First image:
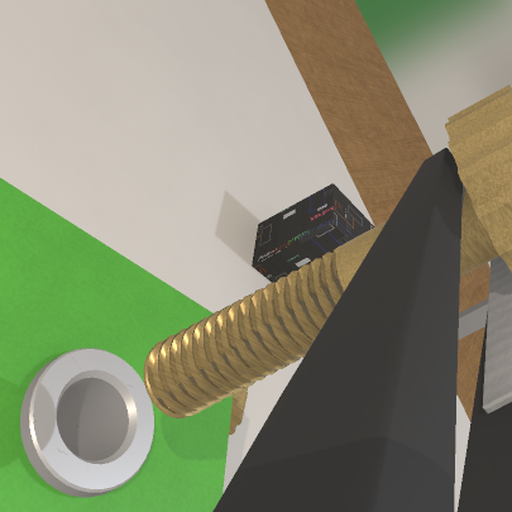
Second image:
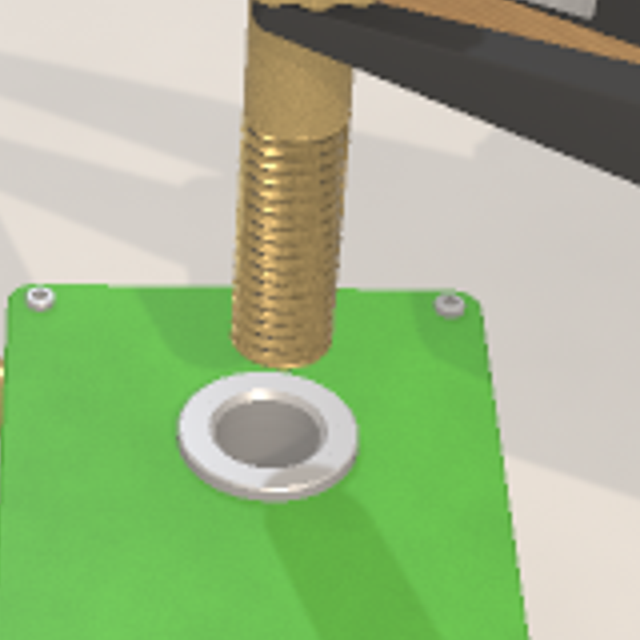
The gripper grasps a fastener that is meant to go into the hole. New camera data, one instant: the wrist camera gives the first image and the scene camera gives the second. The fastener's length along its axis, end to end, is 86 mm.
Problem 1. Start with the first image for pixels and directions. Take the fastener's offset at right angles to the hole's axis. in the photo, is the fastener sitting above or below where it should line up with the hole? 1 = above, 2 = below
2

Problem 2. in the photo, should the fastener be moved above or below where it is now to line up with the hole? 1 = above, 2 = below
1

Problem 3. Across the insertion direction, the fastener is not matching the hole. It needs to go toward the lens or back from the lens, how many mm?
Back from the lens, 1 mm.

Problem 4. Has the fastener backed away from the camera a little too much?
No

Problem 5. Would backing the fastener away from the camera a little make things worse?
No
